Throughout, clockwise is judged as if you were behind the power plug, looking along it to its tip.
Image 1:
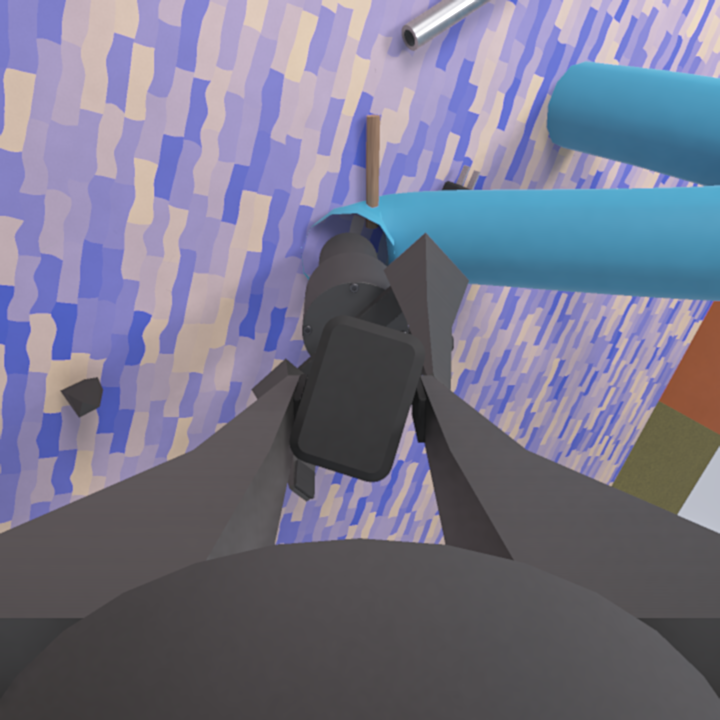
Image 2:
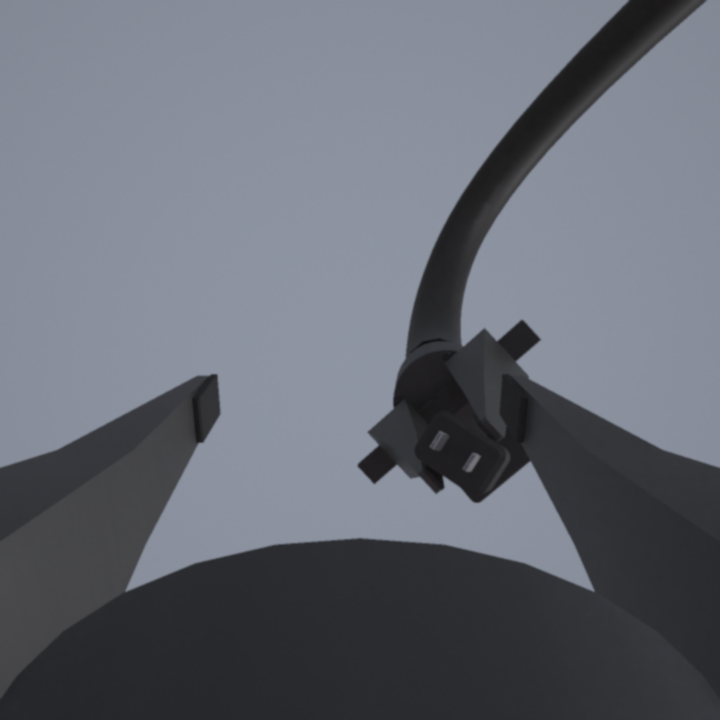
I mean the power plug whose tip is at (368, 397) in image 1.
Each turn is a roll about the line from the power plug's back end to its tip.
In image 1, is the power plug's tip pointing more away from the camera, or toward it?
Away

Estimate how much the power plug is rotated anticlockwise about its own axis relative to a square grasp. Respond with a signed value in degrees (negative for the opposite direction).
-17

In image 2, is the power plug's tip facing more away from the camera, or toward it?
Toward

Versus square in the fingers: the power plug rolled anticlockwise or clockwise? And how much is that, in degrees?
Clockwise, 17°
